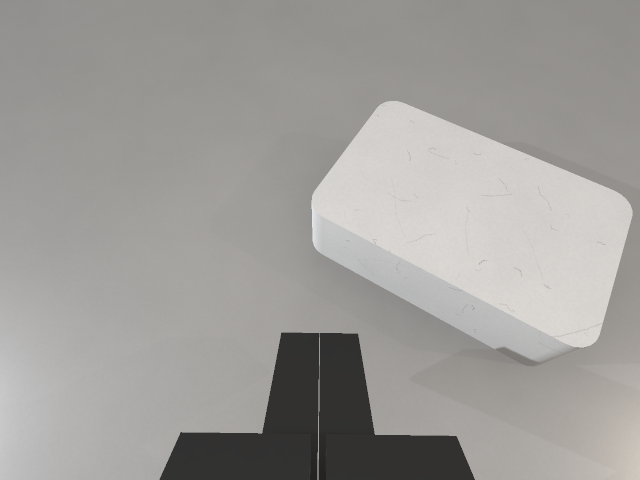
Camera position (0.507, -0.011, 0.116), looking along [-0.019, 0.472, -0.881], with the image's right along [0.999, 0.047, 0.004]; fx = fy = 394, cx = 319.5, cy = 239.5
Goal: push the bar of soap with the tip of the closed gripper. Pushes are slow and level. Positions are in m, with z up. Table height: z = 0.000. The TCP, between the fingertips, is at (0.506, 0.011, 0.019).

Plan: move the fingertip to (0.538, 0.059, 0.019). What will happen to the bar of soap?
It slides, and turns clockwise by about 20° (seen from above).
